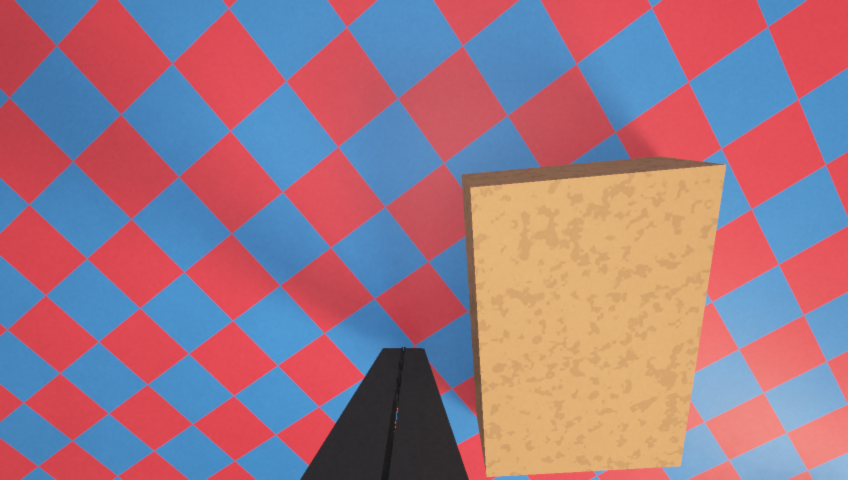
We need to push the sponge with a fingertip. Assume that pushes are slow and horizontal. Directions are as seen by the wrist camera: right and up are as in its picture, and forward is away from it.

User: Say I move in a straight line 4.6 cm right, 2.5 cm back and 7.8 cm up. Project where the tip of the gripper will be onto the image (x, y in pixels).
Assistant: (545, 128)

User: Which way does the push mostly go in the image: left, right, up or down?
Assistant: up

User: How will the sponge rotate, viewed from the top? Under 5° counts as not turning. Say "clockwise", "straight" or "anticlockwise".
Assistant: clockwise

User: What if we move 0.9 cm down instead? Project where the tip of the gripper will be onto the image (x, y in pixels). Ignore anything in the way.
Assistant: (404, 376)
